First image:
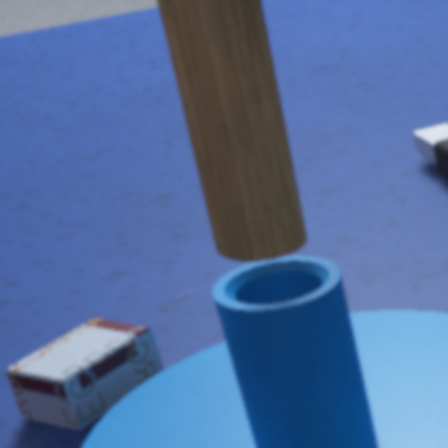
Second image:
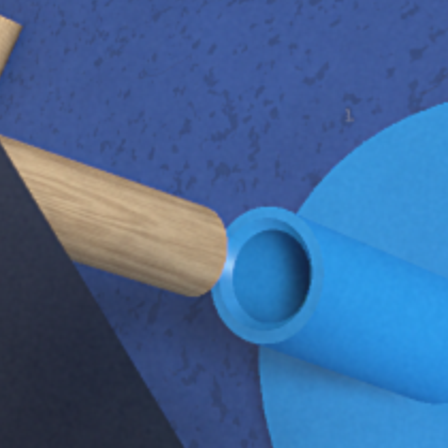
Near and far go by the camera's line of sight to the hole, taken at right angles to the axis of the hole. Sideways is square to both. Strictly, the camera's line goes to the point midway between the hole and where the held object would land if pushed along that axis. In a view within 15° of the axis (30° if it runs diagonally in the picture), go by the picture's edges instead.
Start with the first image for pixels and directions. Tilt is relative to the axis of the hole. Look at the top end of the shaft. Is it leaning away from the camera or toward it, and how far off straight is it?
Toward the camera, 3 degrees
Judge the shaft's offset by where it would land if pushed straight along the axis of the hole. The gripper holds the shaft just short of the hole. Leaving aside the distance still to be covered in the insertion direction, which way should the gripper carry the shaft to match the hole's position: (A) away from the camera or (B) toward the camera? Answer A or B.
A
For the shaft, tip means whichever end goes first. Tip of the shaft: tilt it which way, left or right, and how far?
2° to the right
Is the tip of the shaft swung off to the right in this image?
No.
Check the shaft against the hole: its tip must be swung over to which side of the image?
Right
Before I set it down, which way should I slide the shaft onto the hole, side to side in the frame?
Right
